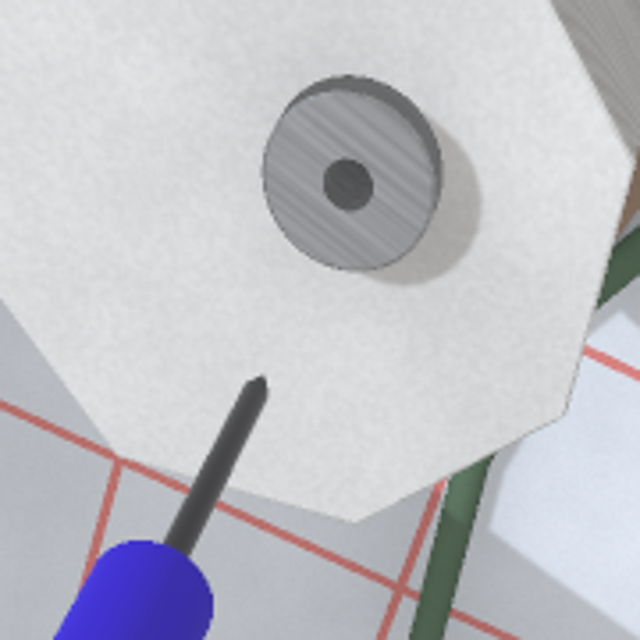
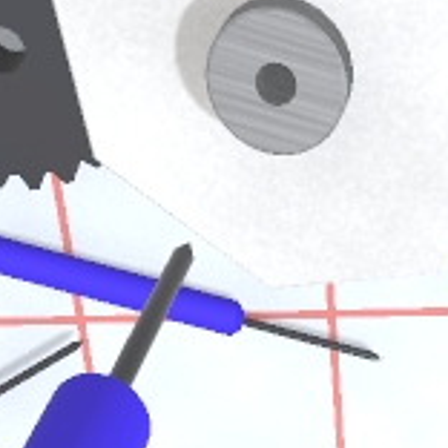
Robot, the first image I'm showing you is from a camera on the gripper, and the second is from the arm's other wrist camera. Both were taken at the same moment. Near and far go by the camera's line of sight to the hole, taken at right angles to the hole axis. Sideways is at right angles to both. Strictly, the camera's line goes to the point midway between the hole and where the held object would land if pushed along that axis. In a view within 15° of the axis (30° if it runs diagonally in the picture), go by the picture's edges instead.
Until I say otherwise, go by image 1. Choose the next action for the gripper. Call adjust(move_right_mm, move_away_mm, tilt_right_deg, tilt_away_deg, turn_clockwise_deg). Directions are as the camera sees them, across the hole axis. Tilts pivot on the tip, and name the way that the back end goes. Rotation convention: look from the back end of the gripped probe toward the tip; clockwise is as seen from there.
adjust(-0.8, 0.7, 0, 0, 0)
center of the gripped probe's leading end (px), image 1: (263,376)
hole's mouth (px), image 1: (348,185)
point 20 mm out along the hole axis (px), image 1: (309,262)
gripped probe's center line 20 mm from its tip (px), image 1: (204,492)
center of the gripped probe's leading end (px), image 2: (189,244)
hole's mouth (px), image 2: (275,84)
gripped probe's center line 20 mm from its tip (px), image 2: (142,336)
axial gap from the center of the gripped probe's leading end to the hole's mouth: 44.8 mm
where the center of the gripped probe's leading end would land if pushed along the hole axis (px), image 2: (268,89)
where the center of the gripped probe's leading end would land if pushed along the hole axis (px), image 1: (359,183)
